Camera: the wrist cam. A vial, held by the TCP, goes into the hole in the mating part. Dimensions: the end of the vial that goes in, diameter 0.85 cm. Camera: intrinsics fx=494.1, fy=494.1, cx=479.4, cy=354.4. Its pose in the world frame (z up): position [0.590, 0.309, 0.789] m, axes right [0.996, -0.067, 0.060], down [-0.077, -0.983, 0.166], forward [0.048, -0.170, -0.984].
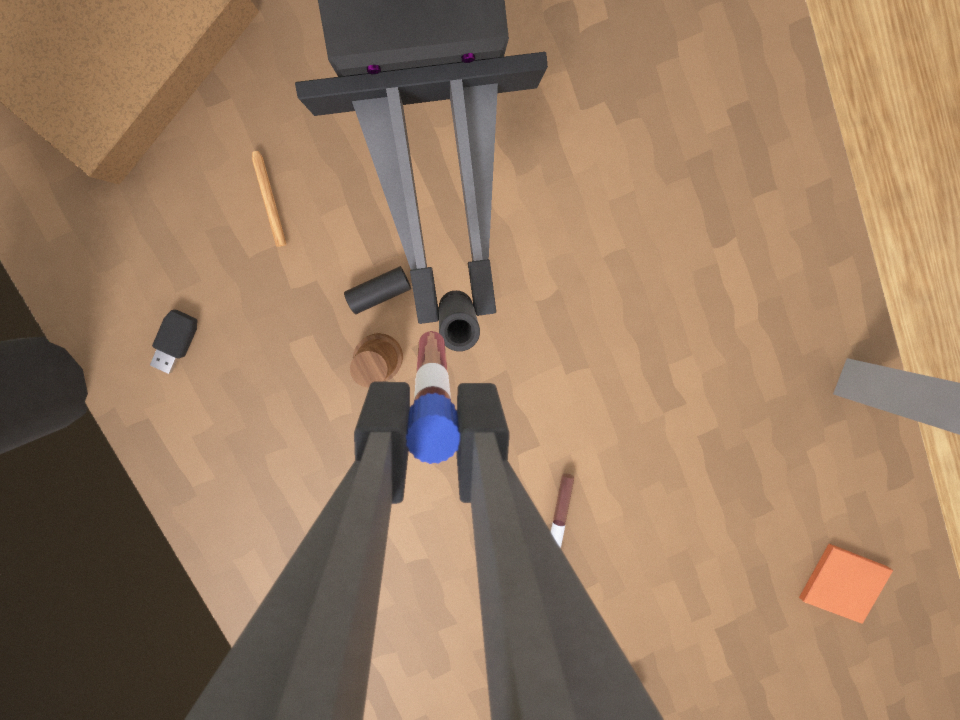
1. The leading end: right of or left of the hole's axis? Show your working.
Leading end at (431, 342), hole at (459, 332)
Gap along the axis ≈ 19.5 mm
Pushed straight in, it lands at (432, 326)
Its miss has a component of 27.0 px left
Scale that way ≈ 2.73 px/mm
Offset = 27.0 / 2.73 = 9.9 mm
=> Left

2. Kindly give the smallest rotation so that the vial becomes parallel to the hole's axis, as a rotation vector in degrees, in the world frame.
[2, -1, 0]

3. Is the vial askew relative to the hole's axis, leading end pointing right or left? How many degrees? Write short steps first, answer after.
Leading end at (431, 342)
50 mm back along its center line: (432, 401)
If it were straight, that would be at (429, 407)
The difference has a component of 3.9 px right
At about 4.33 px/mm, that's 3.9 / 4.33 = 0.9 mm
Its back end leans asin(0.9 / 50) = 1° that way, so its leading end points left
=> Left, 1°

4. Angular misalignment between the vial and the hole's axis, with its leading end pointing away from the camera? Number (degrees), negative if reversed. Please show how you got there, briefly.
If it were straight, the vial would be seen about 18° from end-on
It's seen about 16° from end-on
Its back end leans 18 - 16 = 2° closer to the camera, so its leading end points farther from the camera
=> +2

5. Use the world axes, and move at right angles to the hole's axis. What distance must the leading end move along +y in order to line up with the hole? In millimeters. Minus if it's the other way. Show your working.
Move right ≈ 9.9 mm, along [1.00, -0.02, -0.01]
Move farther from the camera ≈ 2.7 mm, along [-0.02, -0.99, -0.16]
y: 9.9 × -0.02 + 2.7 × -0.99 = -2.9 mm
=> -2.9

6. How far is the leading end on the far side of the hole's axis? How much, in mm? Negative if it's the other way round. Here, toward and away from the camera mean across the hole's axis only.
-2.7

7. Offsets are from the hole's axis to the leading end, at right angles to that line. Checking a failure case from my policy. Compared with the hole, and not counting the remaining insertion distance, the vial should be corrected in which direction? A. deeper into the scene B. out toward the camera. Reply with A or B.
A

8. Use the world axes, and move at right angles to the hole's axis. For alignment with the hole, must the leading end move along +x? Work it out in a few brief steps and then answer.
Move right ≈ 9.9 mm, along [1.00, -0.02, -0.01]
Move farther from the camera ≈ 2.7 mm, along [-0.02, -0.99, -0.16]
x: 9.9 × 1.0 + 2.7 × -0.02 = 9.8 mm
=> Yes
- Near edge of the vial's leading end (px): (430, 331)
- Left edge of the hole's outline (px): (447, 332)
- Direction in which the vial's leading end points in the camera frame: [-0.10, -0.29, 0.95]
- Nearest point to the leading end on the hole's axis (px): (462, 348)
